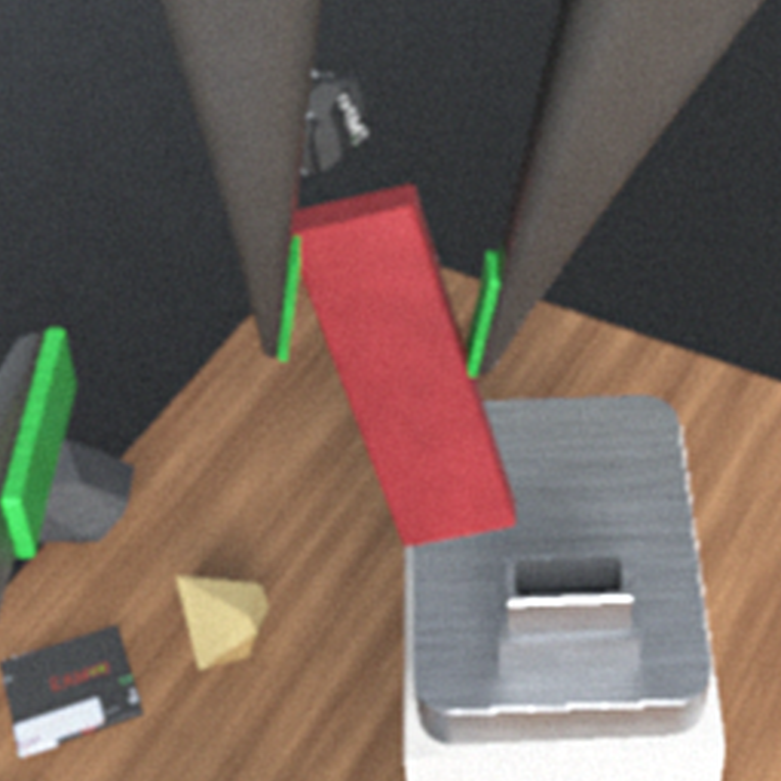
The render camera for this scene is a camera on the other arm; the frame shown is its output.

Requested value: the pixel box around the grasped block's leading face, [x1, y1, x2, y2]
[402, 499, 516, 549]

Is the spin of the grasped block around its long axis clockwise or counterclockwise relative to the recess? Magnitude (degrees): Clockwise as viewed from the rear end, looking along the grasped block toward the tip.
0°

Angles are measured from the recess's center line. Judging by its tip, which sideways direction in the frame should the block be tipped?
Left

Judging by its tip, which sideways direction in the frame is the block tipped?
Right

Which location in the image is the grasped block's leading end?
(459, 524)

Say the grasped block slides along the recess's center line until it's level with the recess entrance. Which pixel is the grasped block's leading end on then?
(466, 626)

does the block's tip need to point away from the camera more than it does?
yes

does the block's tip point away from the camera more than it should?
no

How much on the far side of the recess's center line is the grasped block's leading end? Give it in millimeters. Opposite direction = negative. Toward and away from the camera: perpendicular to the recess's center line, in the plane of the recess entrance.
-10.0

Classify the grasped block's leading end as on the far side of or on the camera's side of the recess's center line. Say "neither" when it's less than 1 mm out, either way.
camera's side

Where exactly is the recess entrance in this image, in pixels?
(568, 576)

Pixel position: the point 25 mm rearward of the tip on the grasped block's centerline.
(417, 402)

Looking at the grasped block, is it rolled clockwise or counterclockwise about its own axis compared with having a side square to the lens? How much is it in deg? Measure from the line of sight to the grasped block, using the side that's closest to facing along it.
13° clockwise

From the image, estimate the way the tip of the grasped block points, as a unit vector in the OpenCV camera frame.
[0.25, 0.80, 0.54]

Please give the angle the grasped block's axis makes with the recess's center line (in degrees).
21
